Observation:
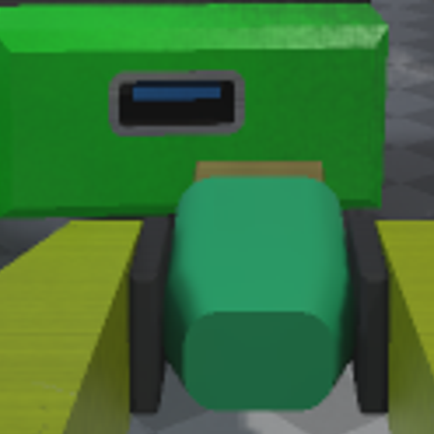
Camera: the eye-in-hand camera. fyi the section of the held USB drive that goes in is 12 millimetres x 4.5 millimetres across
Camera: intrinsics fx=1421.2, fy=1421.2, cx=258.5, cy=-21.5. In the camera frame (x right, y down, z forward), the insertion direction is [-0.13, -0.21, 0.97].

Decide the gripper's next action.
Tilt the held USB drive's back end 7° to the right and 2° further from the camera, pivoting on its tip. Move the held USB drive 5 mm to the left and 3 mm nearer to the camera. Then slide it straight in.
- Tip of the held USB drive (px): (258, 182)
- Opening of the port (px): (177, 103)
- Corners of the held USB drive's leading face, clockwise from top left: (195, 160), (322, 160), (321, 205), (196, 205)
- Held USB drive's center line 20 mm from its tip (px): (258, 268)
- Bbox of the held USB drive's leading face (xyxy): [195, 160, 322, 205]
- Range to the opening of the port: 15.6 cm
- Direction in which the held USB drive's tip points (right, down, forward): [0.00, -0.21, 0.98]
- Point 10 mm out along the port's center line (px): (184, 132)
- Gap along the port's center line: 22 mm
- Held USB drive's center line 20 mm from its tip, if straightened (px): (291, 268)
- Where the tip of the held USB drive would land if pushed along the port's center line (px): (232, 113)
